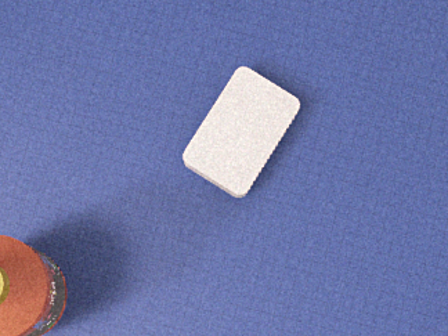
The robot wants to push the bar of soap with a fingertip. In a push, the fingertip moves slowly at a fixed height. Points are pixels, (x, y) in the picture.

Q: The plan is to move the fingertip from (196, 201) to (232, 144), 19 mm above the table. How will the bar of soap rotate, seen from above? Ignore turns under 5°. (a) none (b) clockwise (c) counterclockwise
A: a
